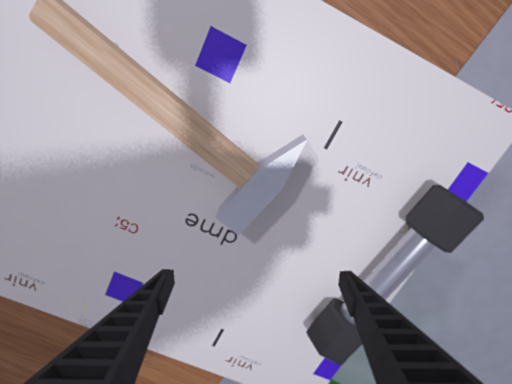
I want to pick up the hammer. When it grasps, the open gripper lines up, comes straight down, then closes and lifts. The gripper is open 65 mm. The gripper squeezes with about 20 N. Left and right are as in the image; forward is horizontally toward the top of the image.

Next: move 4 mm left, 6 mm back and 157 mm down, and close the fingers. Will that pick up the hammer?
Yes.

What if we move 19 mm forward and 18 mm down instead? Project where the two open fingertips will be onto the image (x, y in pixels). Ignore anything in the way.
(181, 214) and (332, 215)

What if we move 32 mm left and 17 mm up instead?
(71, 304) and (257, 306)
